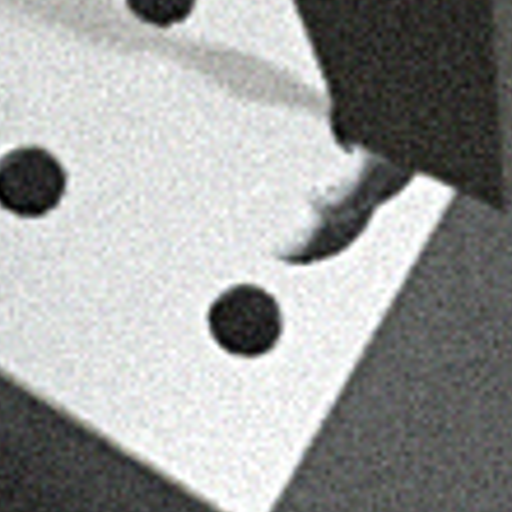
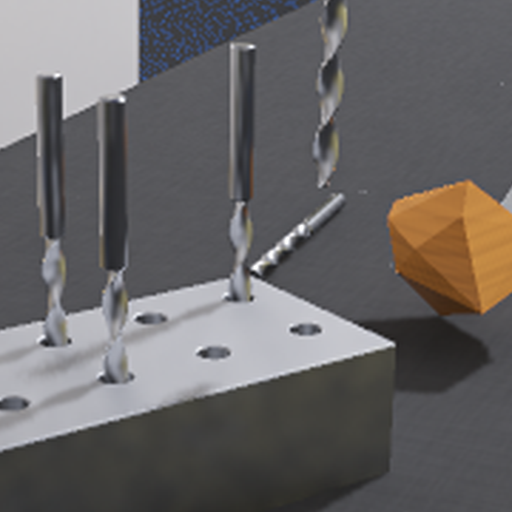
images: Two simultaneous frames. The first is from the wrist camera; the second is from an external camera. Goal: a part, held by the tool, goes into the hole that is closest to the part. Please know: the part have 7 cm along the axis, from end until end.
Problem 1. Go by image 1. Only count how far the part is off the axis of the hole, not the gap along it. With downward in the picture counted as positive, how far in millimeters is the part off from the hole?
+4.4 mm
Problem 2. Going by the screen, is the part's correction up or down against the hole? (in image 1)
The correction is up on the screen.
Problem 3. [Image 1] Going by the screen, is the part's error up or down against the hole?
The error is down on the screen.
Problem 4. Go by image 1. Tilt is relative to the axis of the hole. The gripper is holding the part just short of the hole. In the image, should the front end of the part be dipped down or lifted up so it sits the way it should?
down
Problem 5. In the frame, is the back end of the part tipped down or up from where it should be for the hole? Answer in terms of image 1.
down
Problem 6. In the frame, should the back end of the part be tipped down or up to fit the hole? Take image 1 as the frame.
up
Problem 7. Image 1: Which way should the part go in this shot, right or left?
It should go right.
